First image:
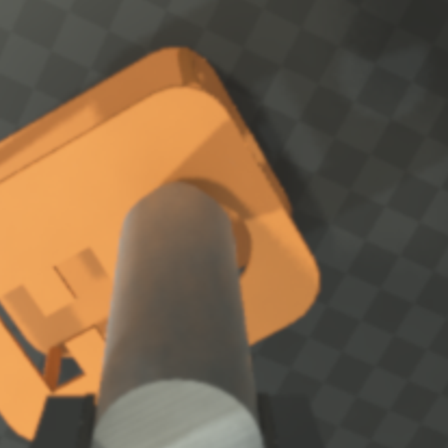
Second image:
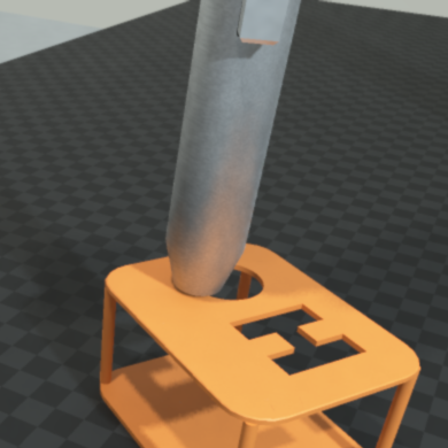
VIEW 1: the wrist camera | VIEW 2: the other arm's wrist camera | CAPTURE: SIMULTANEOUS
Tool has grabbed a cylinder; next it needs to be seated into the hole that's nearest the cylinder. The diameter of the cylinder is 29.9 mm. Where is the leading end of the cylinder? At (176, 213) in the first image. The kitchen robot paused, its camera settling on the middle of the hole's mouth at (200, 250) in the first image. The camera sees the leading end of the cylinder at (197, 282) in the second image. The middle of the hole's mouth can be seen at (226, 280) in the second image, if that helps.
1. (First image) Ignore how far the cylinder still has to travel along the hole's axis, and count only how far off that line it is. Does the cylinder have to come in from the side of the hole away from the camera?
No
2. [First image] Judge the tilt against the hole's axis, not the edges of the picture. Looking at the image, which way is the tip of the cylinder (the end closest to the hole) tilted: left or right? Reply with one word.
right
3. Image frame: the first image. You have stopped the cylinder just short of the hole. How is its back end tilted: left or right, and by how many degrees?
Left, 2°
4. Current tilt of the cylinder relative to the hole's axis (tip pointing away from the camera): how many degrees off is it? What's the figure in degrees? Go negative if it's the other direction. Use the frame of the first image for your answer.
-2
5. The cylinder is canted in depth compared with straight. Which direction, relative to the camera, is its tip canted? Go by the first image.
Toward the camera
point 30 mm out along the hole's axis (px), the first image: (207, 296)
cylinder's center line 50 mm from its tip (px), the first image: (176, 297)
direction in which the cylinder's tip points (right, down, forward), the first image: [0.00, -0.35, 0.94]
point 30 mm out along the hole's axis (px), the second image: (237, 211)
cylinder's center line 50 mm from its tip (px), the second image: (220, 161)
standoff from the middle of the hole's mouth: 2 mm
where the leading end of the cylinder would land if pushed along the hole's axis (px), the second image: (196, 286)
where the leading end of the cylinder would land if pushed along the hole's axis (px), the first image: (176, 211)
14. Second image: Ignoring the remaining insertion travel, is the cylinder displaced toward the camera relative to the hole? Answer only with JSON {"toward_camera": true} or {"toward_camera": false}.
{"toward_camera": true}
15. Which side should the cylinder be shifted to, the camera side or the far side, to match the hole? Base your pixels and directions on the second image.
The far side, 8 mm.
